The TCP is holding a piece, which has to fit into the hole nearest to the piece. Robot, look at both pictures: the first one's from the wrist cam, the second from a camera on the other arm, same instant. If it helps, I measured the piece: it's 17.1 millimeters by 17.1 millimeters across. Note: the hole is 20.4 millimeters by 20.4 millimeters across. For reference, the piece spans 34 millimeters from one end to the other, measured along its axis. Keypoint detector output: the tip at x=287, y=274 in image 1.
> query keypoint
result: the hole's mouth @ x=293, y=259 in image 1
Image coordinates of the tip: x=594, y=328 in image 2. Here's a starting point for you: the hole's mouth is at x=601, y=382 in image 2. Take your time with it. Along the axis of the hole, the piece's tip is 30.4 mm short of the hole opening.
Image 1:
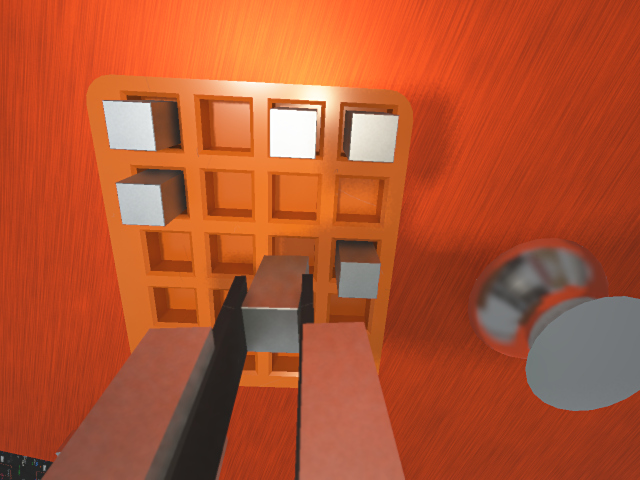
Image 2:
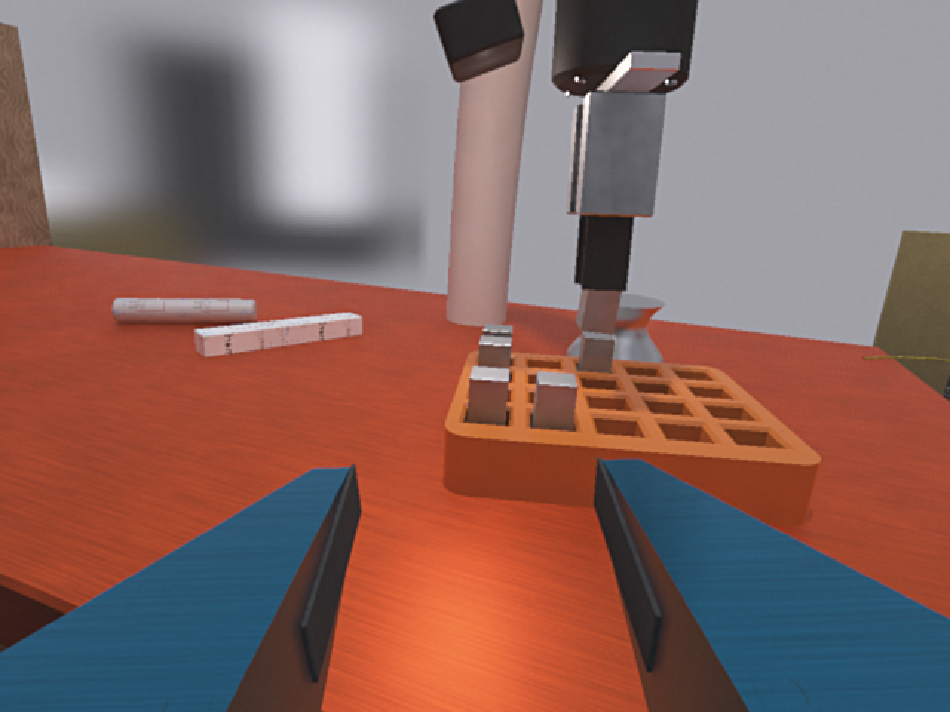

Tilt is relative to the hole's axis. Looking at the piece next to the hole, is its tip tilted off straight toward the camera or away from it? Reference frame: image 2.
Its tip is tilted off away from the camera.
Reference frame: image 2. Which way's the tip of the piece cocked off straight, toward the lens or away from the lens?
Away
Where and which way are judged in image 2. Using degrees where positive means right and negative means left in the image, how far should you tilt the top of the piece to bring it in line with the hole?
-4.2°
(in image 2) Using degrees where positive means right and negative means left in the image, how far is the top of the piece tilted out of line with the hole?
4.2°
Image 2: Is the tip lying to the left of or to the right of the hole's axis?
Left
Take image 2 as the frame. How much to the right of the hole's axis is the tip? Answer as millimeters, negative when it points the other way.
-7
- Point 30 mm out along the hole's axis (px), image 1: x=288, y=290
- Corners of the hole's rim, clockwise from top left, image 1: x=271, y=238, x=315, y=240, x=313, y=278, x=271, y=277
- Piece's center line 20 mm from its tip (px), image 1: x=279, y=304
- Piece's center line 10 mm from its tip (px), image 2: x=597, y=310
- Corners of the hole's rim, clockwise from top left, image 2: x=580, y=375, x=616, y=378, x=622, y=390, x=584, y=387
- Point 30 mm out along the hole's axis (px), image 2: x=607, y=329
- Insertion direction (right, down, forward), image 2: [-0.05, 0.96, 0.28]
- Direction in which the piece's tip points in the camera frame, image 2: [-0.11, 0.93, 0.35]
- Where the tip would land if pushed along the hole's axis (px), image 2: x=587, y=381
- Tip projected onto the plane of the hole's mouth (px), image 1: x=292, y=245
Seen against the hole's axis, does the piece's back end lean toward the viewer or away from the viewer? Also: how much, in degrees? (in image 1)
4.1 degrees away
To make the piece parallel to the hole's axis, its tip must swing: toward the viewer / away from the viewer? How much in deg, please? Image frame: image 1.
4.1 degrees away
